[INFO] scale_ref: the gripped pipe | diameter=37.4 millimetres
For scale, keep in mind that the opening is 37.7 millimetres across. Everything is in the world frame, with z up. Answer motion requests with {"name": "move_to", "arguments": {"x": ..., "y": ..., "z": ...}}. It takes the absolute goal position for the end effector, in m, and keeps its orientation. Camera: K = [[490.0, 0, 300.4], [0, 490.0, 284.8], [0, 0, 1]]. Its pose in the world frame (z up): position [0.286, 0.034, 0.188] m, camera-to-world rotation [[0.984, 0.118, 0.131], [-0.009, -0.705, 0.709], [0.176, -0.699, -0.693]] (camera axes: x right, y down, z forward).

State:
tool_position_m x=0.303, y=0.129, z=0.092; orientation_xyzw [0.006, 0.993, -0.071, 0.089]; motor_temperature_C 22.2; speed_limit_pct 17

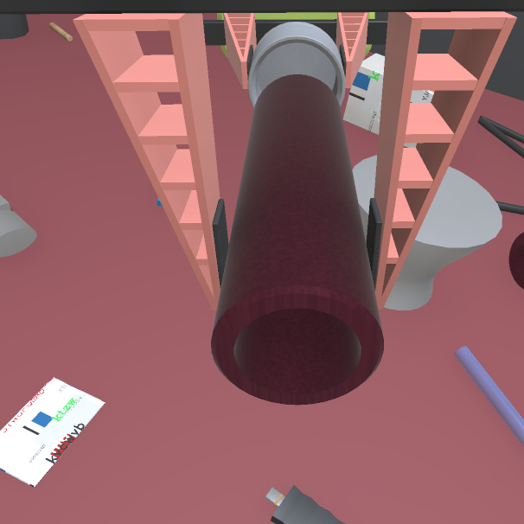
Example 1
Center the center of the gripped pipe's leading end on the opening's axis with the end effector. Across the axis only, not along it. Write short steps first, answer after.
Now at x=0.303, y=0.129, z=0.092
Move by x=-0.001, y=0.000, z=0.004
x: 0.303 - 0.001 = 0.302
y: 0.129 + 0.000 = 0.129
z: 0.092 + 0.004 = 0.096
Answer: {"name": "move_to", "arguments": {"x": 0.302, "y": 0.129, "z": 0.096}}

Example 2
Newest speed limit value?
17%

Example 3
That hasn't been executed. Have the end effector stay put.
{"name": "move_to", "arguments": {"x": 0.303, "y": 0.129, "z": 0.092}}
